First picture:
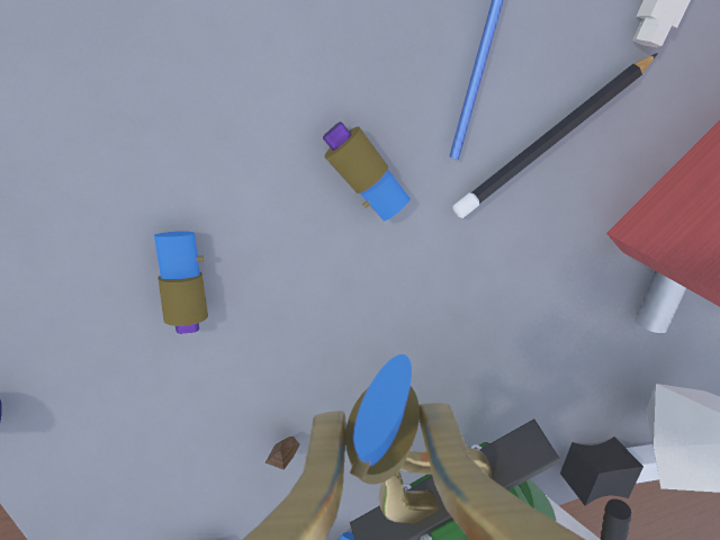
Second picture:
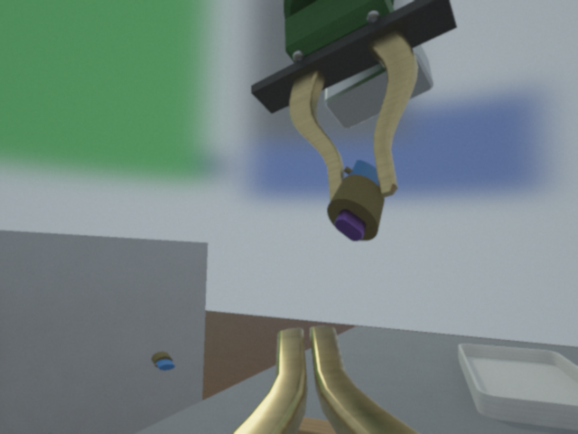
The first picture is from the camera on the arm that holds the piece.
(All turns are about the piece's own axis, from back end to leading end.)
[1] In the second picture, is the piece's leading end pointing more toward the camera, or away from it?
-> toward

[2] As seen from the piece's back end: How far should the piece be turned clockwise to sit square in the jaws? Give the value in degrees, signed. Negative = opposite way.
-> -30

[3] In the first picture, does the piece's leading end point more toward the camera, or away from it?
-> away
